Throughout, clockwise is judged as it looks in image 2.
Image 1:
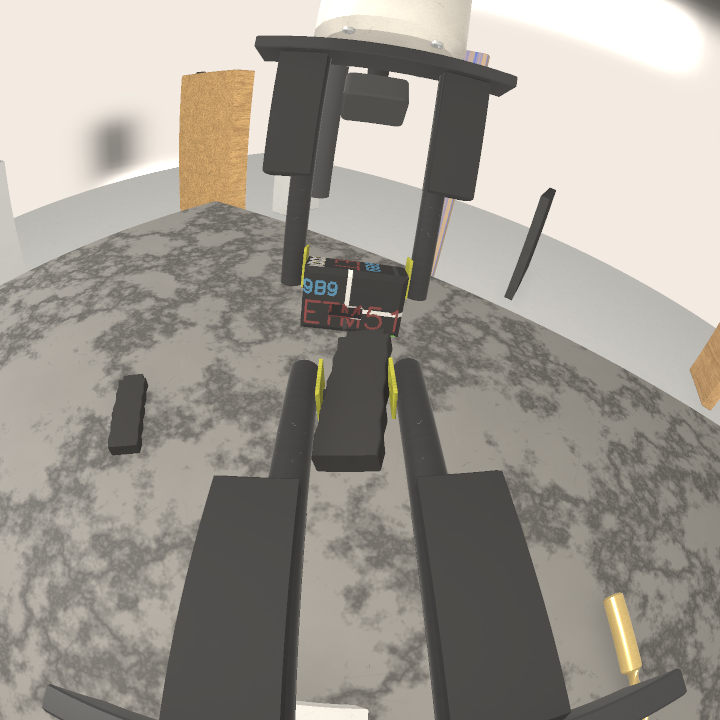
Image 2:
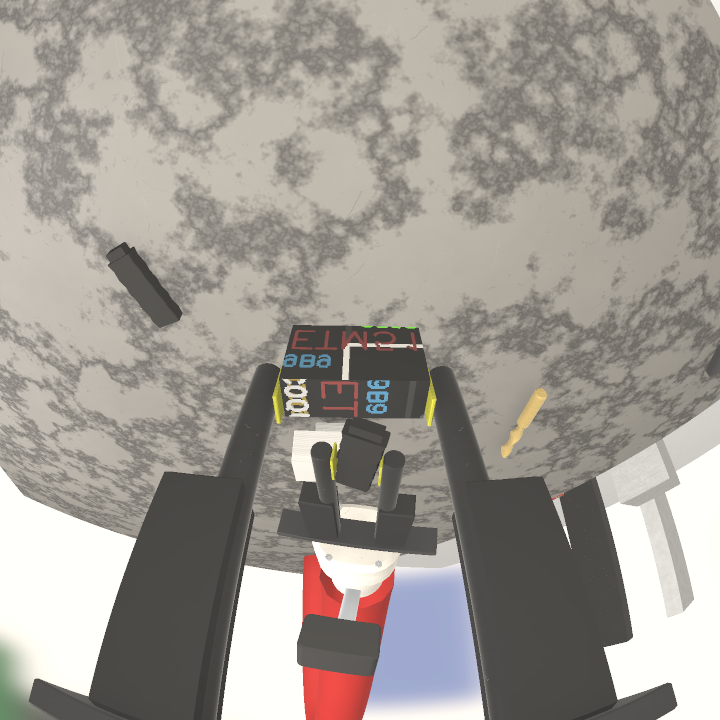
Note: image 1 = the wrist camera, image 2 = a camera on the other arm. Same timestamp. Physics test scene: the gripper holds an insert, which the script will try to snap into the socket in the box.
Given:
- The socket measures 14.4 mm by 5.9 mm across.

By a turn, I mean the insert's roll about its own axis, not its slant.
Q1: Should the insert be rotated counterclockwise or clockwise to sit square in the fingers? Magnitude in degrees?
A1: 10° counterclockwise
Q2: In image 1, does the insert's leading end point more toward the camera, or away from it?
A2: Away
